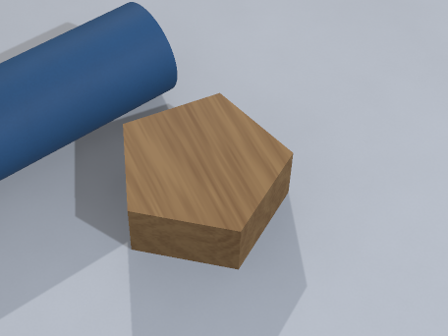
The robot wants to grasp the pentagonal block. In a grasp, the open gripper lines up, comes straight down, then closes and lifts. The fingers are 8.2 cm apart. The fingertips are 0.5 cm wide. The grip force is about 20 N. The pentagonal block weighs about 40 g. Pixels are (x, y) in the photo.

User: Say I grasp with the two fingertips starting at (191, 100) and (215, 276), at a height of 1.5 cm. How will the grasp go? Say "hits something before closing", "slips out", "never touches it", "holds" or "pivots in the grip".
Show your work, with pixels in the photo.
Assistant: Way in: clear.
The fingers overlap it by 1.0 cm from their tips.
Width at the pads: 5.9 cm
Once gripped, the pads press on it about 20° from head-on.
Weight: about 40 g
Center of mass: (200, 180), 0.0 cm horizontally from the middle of where it's gripped
The pads can hold that.
Answer: holds
